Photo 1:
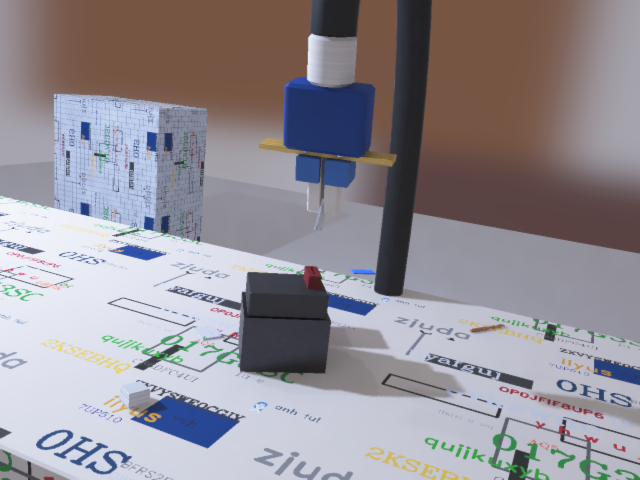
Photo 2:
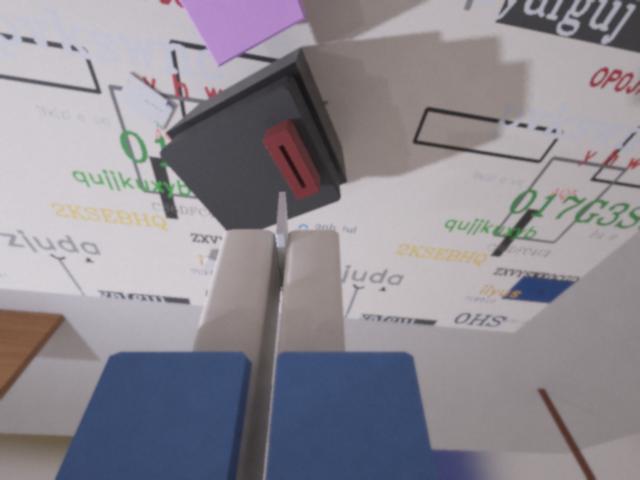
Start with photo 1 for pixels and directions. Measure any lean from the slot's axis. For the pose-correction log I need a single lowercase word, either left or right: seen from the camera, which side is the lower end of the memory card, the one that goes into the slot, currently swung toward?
left
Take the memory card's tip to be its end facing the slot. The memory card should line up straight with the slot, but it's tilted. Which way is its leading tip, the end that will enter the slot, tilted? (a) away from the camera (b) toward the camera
b
